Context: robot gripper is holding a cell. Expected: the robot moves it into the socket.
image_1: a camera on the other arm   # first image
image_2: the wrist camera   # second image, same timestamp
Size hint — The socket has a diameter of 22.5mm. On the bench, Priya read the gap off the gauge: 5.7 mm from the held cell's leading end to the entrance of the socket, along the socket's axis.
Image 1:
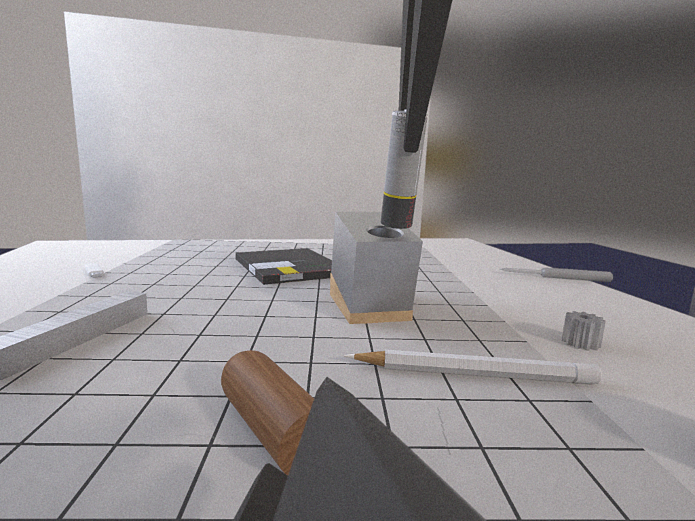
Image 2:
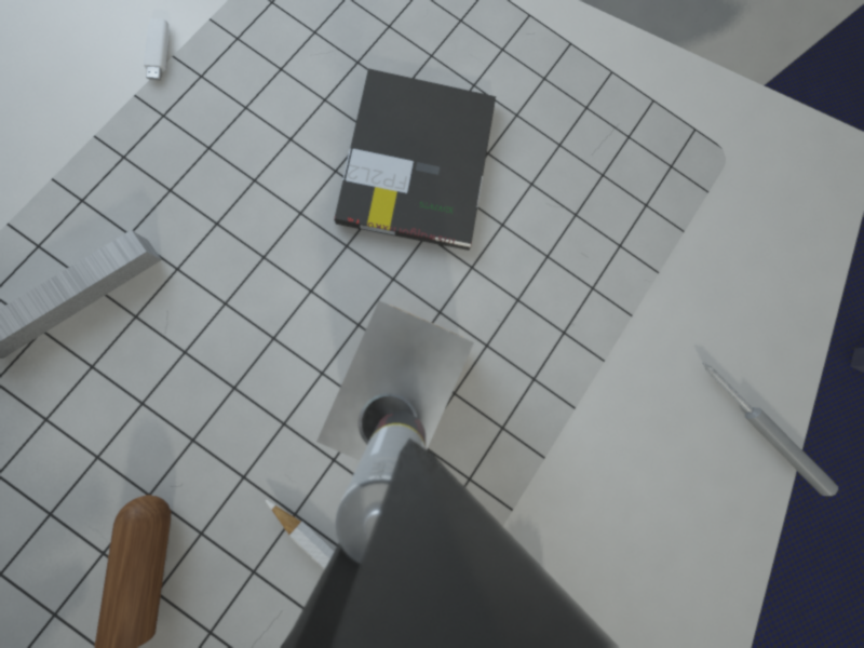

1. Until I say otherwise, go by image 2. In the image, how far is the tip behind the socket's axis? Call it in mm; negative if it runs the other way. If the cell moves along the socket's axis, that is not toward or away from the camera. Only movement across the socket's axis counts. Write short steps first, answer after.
Image 2: tip at x=400, y=437, socket at x=387, y=423
Image 1: tip at x=396, y=224, socket at x=384, y=231
Let g be the gap along the axis, d the offset away from image 2's camera, and s the offset to the right in image 2
s ≈ 6.4 mm
In image 2 it looks 3.3 mm out along the axis: 0.26 g + 0.96 d - 0.07 s = 3.3
In image 1 it looks 5.7 mm out along the axis: 0.95 g - 0.28 d + 0.14 s = 5.7
Solving: g = 5.7 mm, d = 2.3 mm
Answer: 2.3

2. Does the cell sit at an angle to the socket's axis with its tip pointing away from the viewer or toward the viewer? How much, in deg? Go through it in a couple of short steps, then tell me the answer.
If it were straight, the cell would be seen about 17° from end-on
It's seen about 17° from end-on
Its back end leans 17 - 17 = 0°
Answer: 0°

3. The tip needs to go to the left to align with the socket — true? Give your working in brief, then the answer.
Tip at x=400, y=437, socket at x=387, y=423
Gap along the axis ≈ 5.7 mm
Pushed straight in, it lands at x=401, y=433
Its miss has a component of 15.3 px to the right
Scale that way ≈ 2.39 px/mm
Offset = 15.3 / 2.39 = 6.4 mm
Answer: Yes
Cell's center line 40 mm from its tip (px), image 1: x=403, y=162
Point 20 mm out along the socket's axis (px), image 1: x=388, y=202
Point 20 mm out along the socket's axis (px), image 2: x=382, y=437
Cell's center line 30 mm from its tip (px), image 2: x=394, y=463
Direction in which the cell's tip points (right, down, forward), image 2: [-0.01, -0.01, 1.00]
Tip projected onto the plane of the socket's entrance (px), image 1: x=395, y=232

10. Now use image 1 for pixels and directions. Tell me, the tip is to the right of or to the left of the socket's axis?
Right

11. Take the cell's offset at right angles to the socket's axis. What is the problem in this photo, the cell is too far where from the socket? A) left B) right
B
